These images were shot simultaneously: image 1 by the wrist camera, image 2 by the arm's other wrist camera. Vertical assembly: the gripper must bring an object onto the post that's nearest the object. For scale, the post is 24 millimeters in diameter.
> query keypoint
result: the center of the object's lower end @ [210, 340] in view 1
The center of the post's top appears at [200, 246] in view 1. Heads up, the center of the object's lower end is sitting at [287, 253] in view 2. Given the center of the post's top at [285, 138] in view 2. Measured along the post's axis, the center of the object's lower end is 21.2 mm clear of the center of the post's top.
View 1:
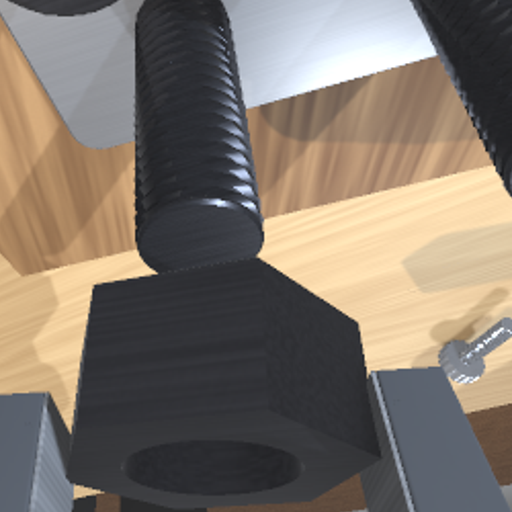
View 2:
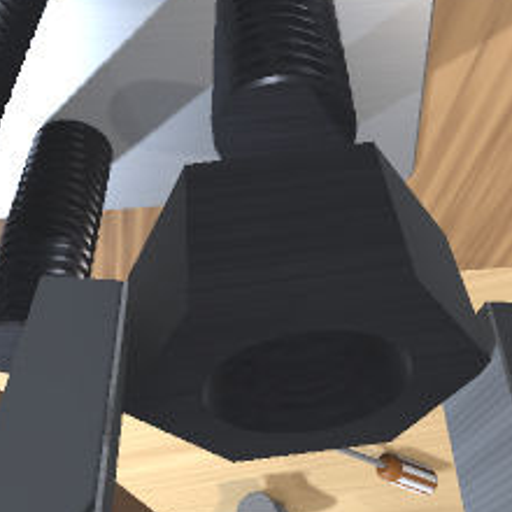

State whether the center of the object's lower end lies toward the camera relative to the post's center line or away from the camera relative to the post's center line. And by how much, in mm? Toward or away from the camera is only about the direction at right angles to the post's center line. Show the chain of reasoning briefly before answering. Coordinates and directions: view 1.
View 1: leading end at [210, 340], post at [200, 246]
View 2: leading end at [287, 253], post at [285, 138]
Let g be the gap along the axis, d the offset away from view 1's camera, and s the offset to the right in view 1
s ≈ 0.3 mm
In view 1 it looks 14.6 mm out along the axis: 0.78 g + 0.63 d = 14.6
In view 2 it looks 15.9 mm out along the axis: 0.65 g - 0.74 d - 0.17 s = 15.9
Solving: g = 21.1 mm, d = -3.0 mm
=> Toward, 3.0 mm
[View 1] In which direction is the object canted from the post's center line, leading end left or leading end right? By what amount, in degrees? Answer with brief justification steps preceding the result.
Leading end at [210, 340]
20 mm back along its center line: [212, 468]
If it were straight, that would be at [221, 468]
The difference has a component of 9.8 px left
At about 7.33 px/mm, that's 9.8 / 7.33 = 1.3 mm
Its rear end leans asin(1.3 / 20) = 4° that way, so its leading end points right
=> Right, 4°
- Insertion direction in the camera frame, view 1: [-0.05, -0.84, 0.55]
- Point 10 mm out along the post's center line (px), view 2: [288, 182]
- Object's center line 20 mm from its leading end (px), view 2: [308, 384]
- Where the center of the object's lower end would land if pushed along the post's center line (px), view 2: [280, 151]
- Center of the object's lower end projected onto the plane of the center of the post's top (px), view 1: [201, 236]
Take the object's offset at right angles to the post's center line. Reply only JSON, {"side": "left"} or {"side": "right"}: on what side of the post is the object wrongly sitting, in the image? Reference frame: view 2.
{"side": "left"}
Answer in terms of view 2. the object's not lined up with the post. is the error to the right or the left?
to the left
